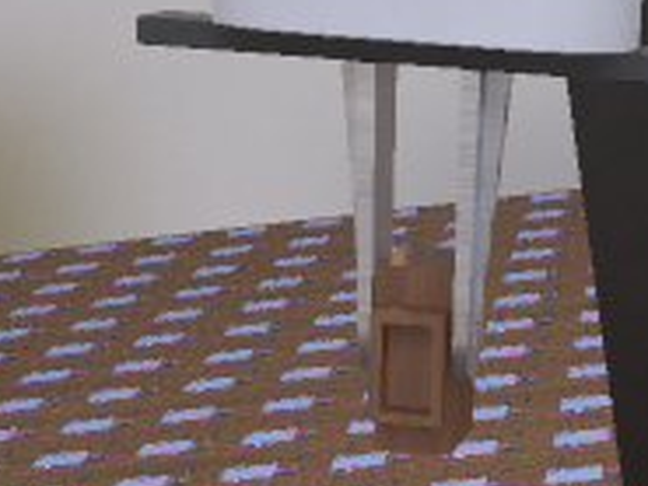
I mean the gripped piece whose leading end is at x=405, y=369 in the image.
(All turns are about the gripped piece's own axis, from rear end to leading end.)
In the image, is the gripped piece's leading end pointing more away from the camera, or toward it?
toward
